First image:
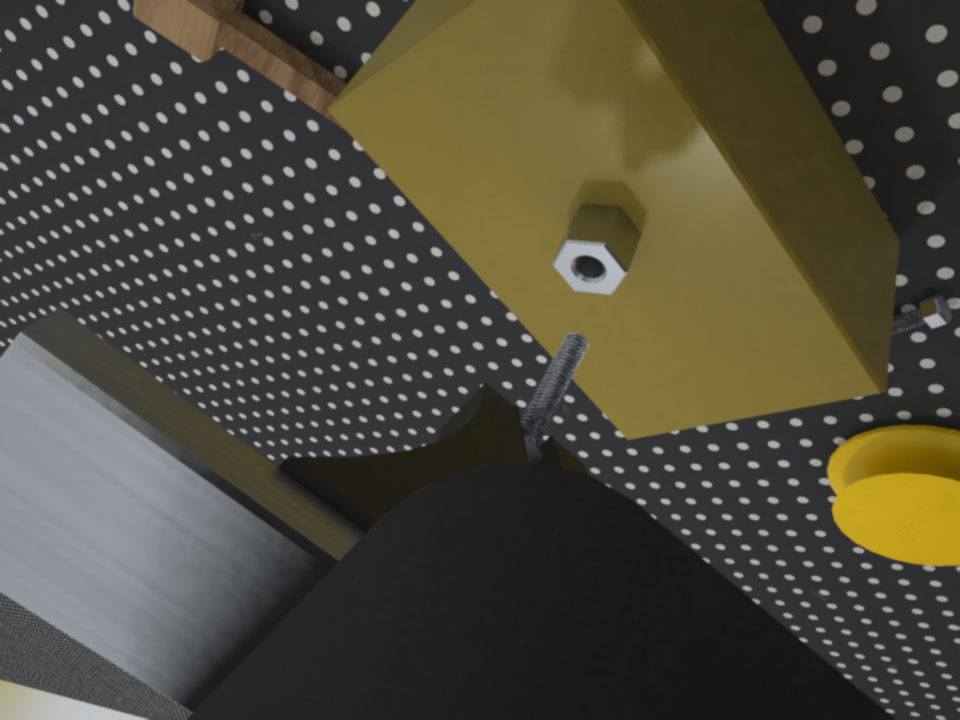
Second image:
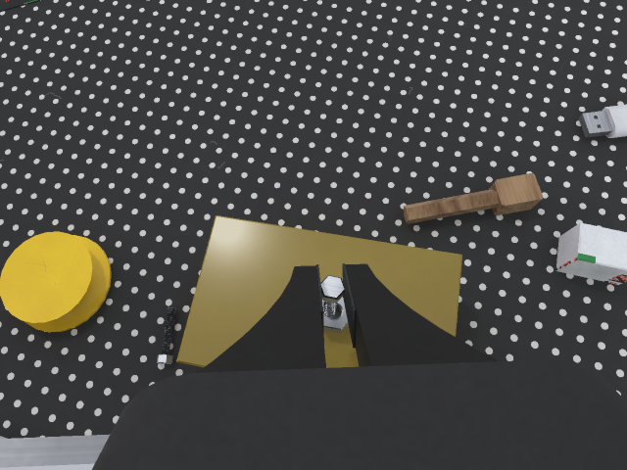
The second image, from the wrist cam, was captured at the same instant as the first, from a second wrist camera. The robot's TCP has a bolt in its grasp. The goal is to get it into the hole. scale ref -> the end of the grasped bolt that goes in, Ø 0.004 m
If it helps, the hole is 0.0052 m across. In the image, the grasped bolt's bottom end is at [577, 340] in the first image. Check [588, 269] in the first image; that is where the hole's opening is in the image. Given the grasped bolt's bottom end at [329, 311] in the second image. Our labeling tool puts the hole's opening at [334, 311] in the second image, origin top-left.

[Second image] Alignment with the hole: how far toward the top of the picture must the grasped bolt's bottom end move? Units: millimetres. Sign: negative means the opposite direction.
3
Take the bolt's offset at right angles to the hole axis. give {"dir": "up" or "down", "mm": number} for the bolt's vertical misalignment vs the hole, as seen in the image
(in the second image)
{"dir": "down", "mm": 3}
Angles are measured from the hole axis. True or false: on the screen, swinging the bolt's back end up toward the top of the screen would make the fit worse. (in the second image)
True
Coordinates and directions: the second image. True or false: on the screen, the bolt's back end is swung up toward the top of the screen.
True
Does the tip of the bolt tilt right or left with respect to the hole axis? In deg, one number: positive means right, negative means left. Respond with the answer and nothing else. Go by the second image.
-3
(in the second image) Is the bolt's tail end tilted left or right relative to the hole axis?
right
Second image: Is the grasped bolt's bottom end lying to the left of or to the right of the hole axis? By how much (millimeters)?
left, 2 mm
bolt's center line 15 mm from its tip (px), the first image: [539, 412]
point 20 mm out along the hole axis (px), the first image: [553, 354]
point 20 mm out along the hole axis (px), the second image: [334, 301]
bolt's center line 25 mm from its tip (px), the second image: [332, 286]
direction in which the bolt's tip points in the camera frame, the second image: [0.00, 0.41, 0.91]
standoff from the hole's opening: 17 mm
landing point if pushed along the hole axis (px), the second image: [329, 318]
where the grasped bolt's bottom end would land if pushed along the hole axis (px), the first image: [605, 269]
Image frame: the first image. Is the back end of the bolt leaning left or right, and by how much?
Left, 5°
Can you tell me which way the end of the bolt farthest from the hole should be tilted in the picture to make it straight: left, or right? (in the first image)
Right
